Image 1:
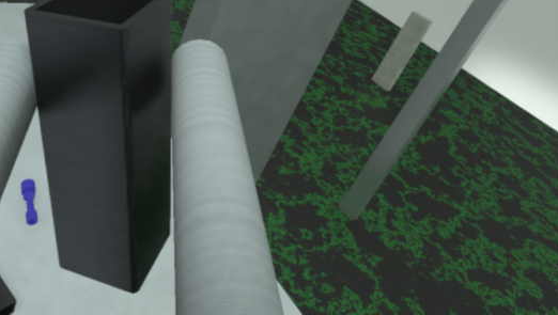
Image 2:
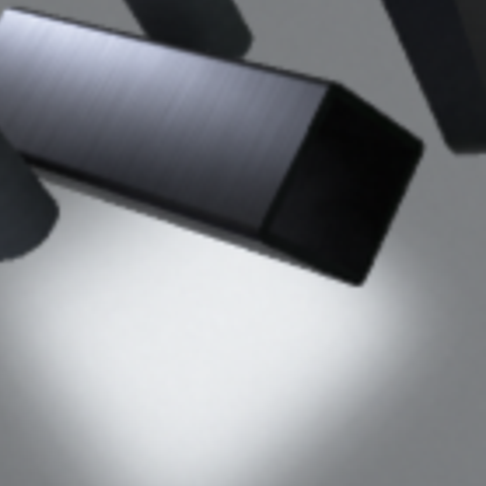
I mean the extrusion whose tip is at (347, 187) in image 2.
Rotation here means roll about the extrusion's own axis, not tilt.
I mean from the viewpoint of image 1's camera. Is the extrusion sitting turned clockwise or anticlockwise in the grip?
clockwise
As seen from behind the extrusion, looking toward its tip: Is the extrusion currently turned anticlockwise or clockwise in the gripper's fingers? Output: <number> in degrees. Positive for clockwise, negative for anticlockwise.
23
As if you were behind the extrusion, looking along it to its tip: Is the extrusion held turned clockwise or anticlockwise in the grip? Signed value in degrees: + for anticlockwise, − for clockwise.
-23
